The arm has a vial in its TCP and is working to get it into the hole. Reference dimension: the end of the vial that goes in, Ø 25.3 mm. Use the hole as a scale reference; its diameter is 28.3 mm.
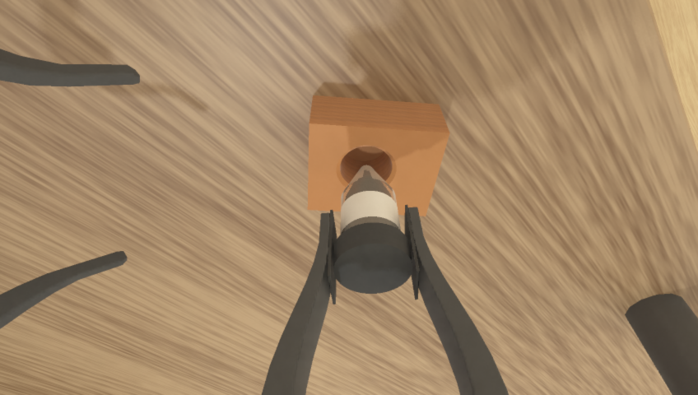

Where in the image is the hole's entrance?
(366, 170)

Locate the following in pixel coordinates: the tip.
(366, 170)

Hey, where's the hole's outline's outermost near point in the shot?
(364, 148)

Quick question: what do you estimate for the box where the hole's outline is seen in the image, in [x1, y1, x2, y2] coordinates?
[340, 148, 392, 190]

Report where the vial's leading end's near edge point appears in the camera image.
(365, 165)

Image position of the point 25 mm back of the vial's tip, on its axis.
(368, 203)

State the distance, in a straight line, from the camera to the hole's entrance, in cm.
21.1 cm

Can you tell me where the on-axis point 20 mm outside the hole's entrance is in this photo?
(367, 194)

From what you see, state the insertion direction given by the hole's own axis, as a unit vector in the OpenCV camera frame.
[-0.01, -0.66, 0.75]

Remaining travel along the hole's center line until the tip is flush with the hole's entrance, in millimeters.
10.2 mm

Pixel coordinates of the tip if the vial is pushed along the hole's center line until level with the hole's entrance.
(365, 158)

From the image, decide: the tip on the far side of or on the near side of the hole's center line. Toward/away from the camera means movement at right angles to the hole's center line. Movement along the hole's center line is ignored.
near side
